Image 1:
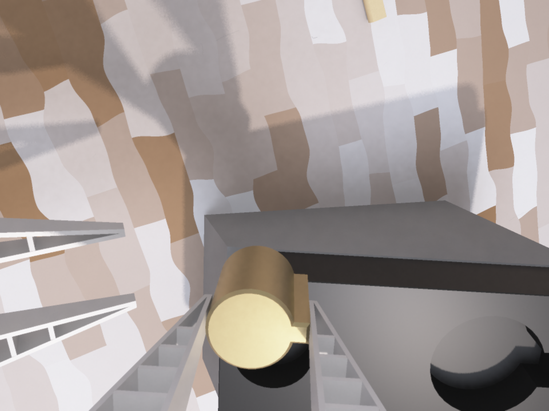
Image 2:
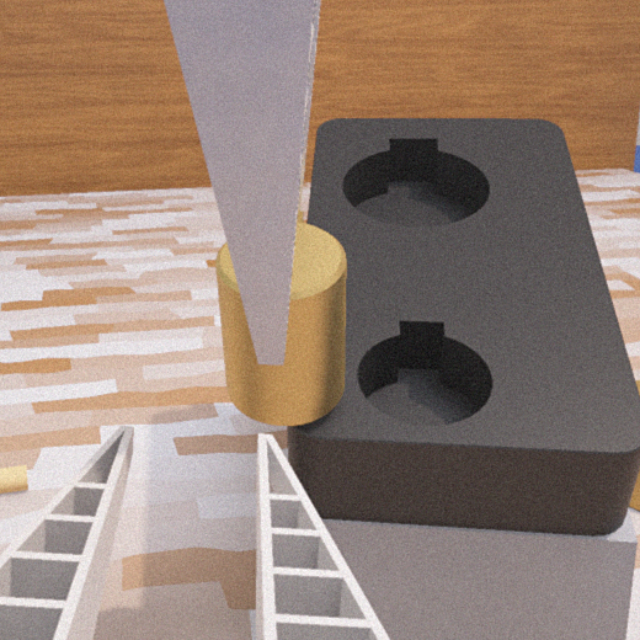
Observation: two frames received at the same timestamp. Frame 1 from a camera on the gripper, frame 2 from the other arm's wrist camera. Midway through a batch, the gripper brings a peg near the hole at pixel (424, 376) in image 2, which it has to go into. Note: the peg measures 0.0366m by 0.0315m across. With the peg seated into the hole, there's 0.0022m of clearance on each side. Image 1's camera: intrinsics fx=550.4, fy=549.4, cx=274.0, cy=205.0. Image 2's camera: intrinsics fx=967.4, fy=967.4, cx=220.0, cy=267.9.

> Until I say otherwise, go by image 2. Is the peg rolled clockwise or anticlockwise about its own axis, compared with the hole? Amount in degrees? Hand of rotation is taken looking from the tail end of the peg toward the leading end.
0 degrees
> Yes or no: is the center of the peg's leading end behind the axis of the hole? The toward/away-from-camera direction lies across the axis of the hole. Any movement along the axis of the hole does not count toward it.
no
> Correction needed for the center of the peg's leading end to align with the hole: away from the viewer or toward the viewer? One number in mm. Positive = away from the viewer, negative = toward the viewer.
7.9
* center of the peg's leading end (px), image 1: [257, 279]
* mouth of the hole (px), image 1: [273, 353]
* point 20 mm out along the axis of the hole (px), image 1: [271, 380]
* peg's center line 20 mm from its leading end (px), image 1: [254, 300]
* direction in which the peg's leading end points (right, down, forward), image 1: [0.03, -0.29, 0.96]
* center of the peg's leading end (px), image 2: [285, 385]
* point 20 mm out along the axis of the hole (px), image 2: [428, 320]
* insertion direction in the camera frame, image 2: [0.07, 0.79, 0.61]
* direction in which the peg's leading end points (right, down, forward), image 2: [0.07, 0.79, 0.61]
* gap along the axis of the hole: 2.5 mm
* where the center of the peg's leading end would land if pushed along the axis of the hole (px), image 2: [285, 392]
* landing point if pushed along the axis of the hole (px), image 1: [258, 277]
